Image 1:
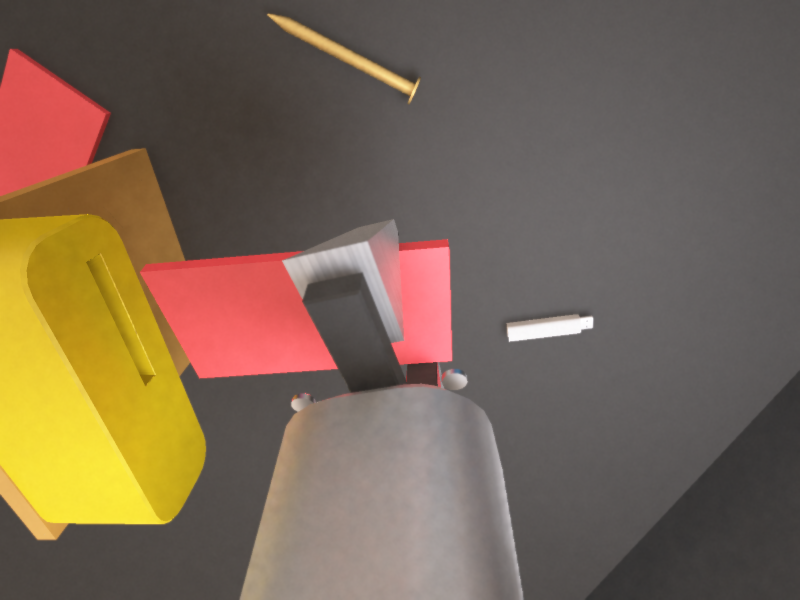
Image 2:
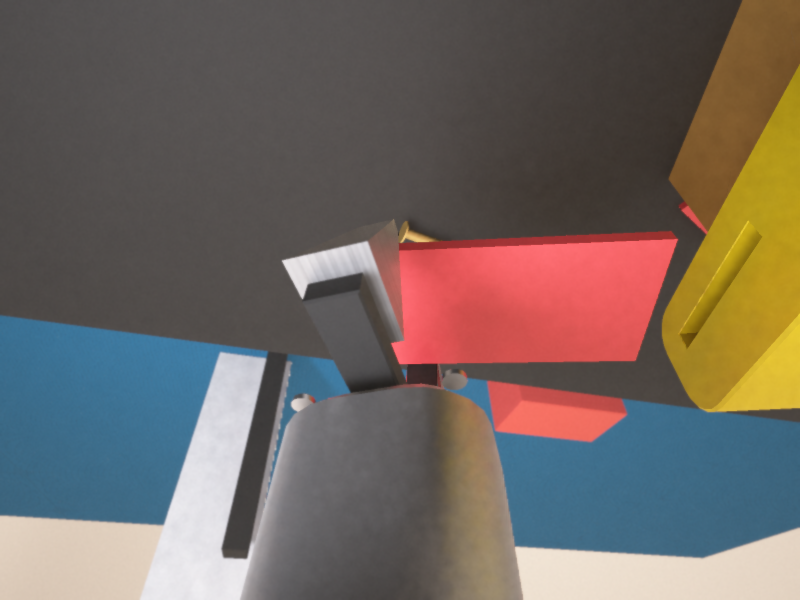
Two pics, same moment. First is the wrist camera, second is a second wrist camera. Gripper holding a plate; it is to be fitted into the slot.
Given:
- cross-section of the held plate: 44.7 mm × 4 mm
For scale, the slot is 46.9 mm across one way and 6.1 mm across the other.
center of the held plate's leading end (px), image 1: x=174, y=326
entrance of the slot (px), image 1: x=124, y=324
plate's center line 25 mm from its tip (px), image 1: x=252, y=320
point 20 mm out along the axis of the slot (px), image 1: x=183, y=322
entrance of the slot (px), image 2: x=713, y=292
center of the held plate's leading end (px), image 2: x=652, y=302
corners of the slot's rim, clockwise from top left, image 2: x=748, y=221, x=761, y=237, x=686, y=348, x=678, y=333
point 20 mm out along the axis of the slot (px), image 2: x=642, y=297
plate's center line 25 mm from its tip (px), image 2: x=562, y=304
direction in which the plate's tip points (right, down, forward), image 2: [0.99, -0.03, -0.11]
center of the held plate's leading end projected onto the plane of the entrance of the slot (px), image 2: x=717, y=298
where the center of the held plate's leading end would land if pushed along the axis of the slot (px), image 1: x=120, y=328
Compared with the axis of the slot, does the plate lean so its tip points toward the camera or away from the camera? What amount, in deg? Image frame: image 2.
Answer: toward, 3 degrees
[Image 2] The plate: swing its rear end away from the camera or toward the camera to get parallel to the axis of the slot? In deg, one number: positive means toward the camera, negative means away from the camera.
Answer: 3
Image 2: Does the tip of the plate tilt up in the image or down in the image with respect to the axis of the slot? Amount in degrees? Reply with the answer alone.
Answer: down, 2 degrees
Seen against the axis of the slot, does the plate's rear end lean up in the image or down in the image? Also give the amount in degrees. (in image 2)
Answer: up, 2 degrees
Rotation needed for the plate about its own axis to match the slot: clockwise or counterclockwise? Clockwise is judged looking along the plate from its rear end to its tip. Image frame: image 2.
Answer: clockwise
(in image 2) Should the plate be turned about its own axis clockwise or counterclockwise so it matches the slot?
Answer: clockwise
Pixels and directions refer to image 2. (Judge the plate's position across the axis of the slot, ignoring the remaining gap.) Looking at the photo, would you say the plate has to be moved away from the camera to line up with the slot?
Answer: Yes
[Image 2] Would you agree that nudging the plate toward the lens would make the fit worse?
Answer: Yes
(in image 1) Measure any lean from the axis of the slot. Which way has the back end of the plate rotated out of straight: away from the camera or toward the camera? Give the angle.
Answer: Away from the camera, 2°
